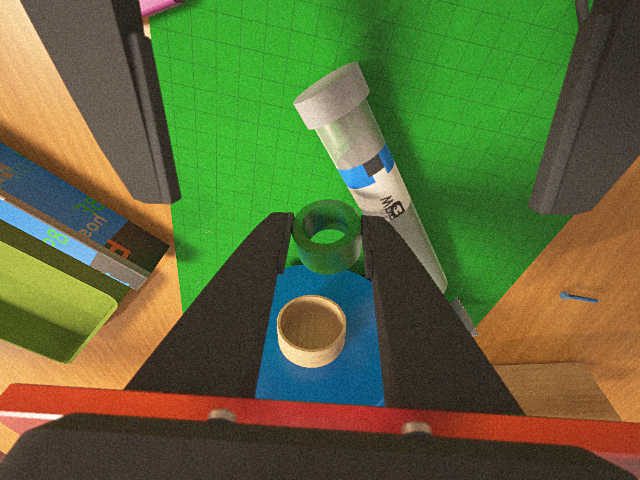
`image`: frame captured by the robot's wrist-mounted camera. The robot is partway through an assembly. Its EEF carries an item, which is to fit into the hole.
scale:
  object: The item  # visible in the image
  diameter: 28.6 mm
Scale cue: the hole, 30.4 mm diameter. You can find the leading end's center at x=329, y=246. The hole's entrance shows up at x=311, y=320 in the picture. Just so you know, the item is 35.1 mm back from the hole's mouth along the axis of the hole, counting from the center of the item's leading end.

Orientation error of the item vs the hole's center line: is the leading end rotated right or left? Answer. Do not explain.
Right
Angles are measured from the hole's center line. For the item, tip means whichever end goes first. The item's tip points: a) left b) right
b
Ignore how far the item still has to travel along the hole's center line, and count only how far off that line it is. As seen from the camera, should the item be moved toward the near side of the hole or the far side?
near
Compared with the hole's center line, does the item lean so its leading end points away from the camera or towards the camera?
Away
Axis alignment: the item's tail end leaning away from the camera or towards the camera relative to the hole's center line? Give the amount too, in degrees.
Towards, 17°
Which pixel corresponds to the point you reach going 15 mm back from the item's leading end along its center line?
x=325, y=226
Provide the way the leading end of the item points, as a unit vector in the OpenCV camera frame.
[0.13, 0.59, 0.80]
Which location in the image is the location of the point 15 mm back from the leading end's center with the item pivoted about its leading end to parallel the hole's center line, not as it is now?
x=330, y=218
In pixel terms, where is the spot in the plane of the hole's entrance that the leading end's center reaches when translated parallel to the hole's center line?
x=326, y=298
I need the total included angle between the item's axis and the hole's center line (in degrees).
18°
